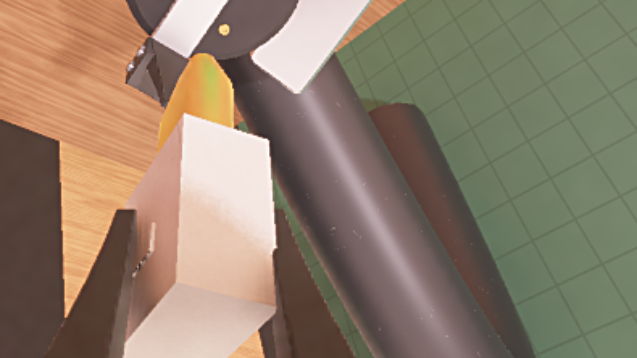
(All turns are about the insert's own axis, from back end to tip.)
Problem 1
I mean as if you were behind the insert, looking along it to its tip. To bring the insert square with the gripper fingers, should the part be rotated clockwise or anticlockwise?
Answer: Anticlockwise
